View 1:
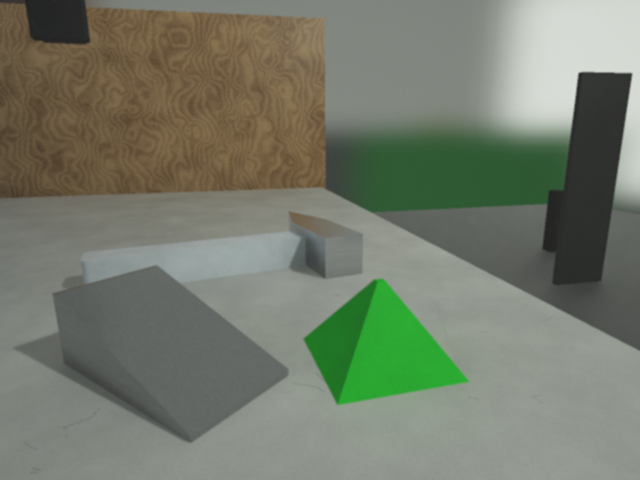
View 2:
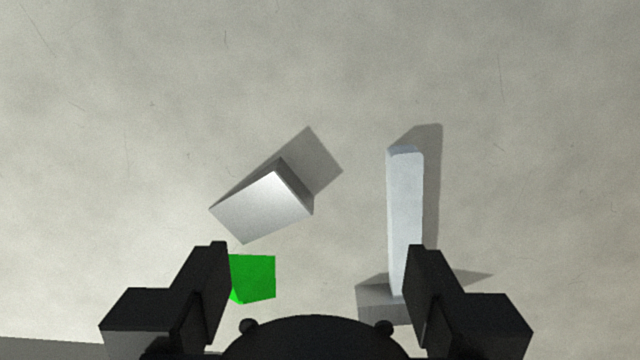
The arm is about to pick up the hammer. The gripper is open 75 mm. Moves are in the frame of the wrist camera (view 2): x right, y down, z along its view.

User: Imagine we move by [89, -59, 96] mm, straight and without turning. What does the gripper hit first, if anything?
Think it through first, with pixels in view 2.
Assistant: Path of the gripper's tip: [317, 266] to [439, 150]
Height above the table: 142 mm to 30 mm
Nothing is in the way.
Answer: Nothing

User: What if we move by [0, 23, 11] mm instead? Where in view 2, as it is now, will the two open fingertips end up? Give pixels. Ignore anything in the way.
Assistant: [236, 308] and [398, 311]

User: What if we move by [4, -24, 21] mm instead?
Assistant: [251, 206] and [401, 208]

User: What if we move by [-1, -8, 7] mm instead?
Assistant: [233, 242] and [398, 245]
